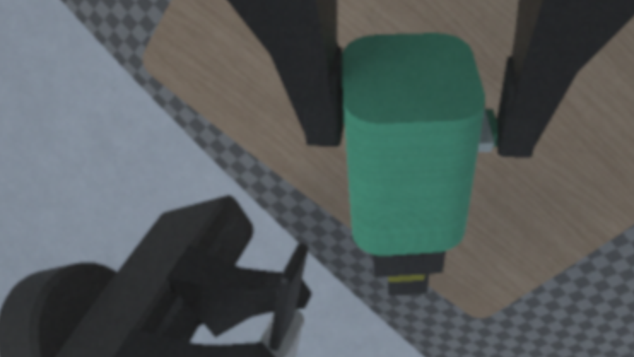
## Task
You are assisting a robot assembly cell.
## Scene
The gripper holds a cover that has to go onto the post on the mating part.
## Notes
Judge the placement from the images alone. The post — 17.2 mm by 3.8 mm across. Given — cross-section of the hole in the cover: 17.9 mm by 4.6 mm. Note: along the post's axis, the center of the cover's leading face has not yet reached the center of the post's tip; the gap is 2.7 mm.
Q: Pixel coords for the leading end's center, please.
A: [404, 260]
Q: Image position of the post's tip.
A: [294, 260]
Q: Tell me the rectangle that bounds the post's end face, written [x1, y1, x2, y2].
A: [283, 243, 305, 279]
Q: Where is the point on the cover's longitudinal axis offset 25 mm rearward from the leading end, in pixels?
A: [406, 208]
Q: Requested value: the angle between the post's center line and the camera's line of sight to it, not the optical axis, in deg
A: 41
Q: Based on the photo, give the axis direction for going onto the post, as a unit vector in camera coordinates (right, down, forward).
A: [-0.27, 0.74, 0.62]
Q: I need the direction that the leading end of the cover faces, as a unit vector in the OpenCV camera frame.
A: [-0.04, 0.67, 0.74]
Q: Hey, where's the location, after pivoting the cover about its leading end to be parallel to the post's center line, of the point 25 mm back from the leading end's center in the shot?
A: [426, 202]
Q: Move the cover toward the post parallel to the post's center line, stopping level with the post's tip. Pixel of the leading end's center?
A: [401, 266]
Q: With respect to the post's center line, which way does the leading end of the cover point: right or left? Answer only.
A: Right
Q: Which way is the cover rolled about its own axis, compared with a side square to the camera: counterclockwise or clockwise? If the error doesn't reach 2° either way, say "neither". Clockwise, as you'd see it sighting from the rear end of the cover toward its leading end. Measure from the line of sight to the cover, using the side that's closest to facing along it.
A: Counterclockwise
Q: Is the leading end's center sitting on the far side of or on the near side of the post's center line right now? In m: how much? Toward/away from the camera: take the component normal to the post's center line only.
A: 0.0106 m to the far side
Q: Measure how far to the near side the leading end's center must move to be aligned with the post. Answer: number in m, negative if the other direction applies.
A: 0.0106
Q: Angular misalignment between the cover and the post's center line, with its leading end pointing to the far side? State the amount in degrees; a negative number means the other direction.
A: 9
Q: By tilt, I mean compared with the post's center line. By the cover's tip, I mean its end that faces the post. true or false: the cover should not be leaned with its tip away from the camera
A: true
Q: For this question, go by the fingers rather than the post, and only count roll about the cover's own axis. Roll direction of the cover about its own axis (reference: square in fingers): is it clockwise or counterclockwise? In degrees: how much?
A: 8° counterclockwise
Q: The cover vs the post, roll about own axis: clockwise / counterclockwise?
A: Counterclockwise
